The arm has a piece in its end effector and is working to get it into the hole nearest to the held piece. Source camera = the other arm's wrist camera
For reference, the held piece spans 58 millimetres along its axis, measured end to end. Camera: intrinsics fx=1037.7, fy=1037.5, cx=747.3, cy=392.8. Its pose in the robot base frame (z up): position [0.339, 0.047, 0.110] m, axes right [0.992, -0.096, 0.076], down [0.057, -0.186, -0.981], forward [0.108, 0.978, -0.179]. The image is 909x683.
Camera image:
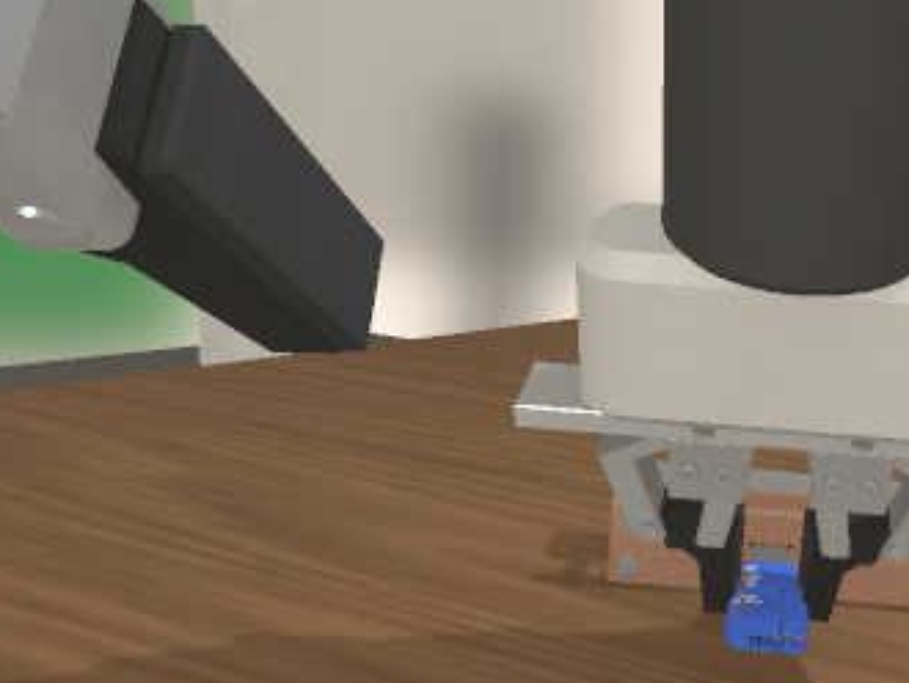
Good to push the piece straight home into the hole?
Yes. It's lined up and straight, so guide it straight in.
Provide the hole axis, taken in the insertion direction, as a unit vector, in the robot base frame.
[0.13, 0.99, 0.00]
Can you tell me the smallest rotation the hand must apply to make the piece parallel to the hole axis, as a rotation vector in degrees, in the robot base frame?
[0, 0, 0]
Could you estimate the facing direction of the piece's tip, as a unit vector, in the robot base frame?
[0.13, 0.99, 0.00]
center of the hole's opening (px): x=770, y=550
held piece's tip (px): x=770, y=551
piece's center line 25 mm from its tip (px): x=769, y=583
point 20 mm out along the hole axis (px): x=769, y=575
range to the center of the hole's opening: 29.5 cm
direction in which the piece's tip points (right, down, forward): [0.04, -0.18, 0.98]
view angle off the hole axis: 19°
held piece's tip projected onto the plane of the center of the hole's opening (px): x=770, y=550
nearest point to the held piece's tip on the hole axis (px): x=770, y=551
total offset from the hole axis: 0.0 mm
